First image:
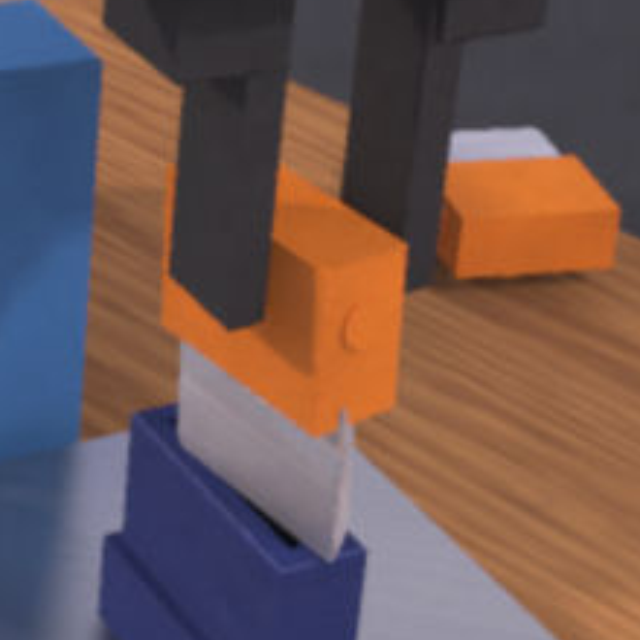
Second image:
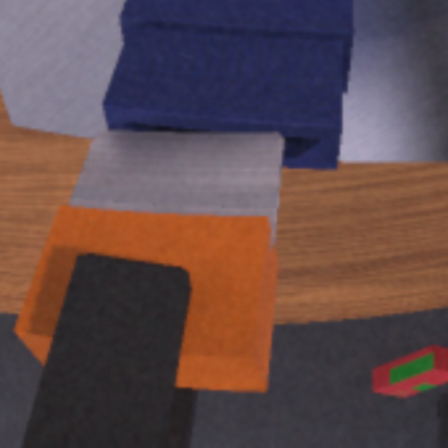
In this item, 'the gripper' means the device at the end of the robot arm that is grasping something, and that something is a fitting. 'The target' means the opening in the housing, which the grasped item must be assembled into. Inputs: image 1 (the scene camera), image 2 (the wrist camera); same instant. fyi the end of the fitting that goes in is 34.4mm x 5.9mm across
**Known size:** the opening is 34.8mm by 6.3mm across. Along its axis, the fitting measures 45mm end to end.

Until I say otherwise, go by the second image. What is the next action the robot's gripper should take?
Swing the fitting's rear end 3° further from the camera, pivoting on its leading end. Turn it 8° clockwise, as seen from its rear end. Shift the fitting 5.4 mm to the right and 1.3 mm nearer to the camera. Then slide it straight in.
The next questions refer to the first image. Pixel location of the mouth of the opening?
[245, 476]
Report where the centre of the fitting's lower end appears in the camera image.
[268, 495]
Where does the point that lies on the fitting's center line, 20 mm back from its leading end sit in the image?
[275, 369]
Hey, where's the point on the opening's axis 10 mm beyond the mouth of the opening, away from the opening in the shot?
[251, 414]
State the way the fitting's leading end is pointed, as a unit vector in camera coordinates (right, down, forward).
[-0.04, 0.89, 0.45]
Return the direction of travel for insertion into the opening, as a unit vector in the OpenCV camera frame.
[-0.09, 0.90, 0.42]
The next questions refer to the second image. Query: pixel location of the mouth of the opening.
[221, 142]
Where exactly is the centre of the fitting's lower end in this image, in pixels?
[190, 142]
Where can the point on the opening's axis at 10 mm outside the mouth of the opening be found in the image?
[213, 187]
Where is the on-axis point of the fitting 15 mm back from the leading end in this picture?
[175, 208]
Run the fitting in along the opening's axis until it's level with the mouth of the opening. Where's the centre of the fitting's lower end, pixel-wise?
[190, 141]
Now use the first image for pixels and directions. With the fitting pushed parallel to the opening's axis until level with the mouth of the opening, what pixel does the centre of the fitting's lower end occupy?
[268, 497]
